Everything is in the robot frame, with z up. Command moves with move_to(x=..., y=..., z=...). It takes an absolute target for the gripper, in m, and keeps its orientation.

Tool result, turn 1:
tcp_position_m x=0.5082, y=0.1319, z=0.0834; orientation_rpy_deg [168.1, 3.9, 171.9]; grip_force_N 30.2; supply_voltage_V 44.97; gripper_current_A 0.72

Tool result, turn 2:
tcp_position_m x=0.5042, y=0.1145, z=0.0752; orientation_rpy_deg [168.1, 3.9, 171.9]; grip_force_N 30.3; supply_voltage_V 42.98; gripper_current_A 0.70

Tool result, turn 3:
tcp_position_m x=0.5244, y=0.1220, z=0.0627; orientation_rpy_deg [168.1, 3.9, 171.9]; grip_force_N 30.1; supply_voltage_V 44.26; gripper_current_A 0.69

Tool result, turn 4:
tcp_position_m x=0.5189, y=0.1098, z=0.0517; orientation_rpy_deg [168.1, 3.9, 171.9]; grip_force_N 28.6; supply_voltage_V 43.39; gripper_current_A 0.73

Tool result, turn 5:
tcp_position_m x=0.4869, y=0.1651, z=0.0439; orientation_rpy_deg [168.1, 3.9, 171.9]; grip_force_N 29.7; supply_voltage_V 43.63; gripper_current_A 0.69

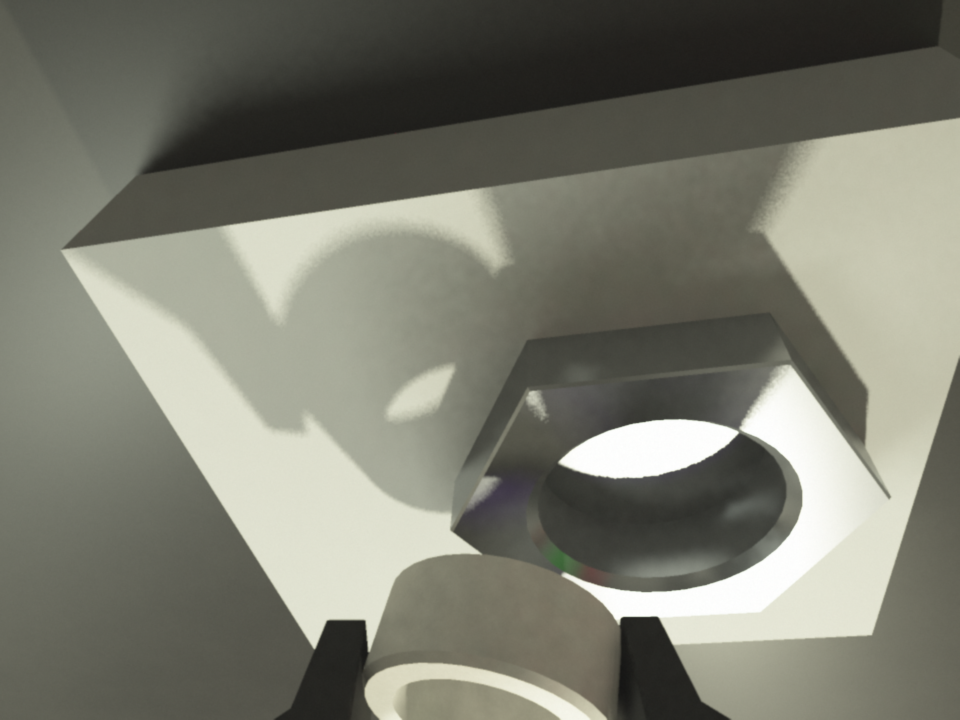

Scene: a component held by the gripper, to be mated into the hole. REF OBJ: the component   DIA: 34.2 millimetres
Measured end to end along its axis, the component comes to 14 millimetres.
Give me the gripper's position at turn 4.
x=0.5189, y=0.1098, z=0.0517
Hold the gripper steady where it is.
move_to(x=0.4869, y=0.1651, z=0.0439)
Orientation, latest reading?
[168.1, 3.9, 171.9]
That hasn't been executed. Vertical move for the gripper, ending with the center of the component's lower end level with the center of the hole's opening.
move_to(x=0.4869, y=0.1651, z=0.0359)
